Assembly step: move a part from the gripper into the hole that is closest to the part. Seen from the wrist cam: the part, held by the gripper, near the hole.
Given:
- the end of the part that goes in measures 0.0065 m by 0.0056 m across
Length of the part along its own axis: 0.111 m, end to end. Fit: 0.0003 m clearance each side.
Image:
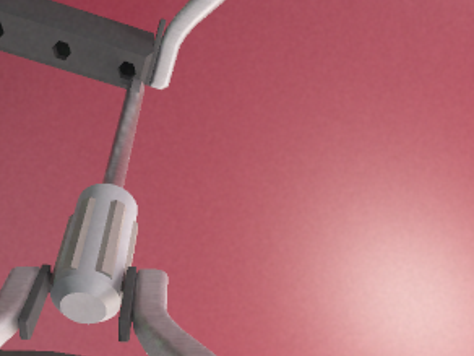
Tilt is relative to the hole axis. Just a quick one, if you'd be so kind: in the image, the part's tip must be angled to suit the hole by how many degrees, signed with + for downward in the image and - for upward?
+17°

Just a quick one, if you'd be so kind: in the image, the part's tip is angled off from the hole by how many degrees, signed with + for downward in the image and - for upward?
-17°

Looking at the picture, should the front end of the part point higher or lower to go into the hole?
lower

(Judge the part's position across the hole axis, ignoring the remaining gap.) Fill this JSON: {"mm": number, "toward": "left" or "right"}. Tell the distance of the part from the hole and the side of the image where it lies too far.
{"mm": 3.6, "toward": "right"}

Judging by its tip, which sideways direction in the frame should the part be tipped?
Left

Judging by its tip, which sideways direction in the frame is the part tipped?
Right

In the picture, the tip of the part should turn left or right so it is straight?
left

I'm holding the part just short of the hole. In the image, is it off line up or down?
down

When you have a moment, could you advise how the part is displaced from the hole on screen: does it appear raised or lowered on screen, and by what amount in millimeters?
Lowered, 5.2 mm

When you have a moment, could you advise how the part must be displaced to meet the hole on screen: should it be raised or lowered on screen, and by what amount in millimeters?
Raised, 5.2 mm
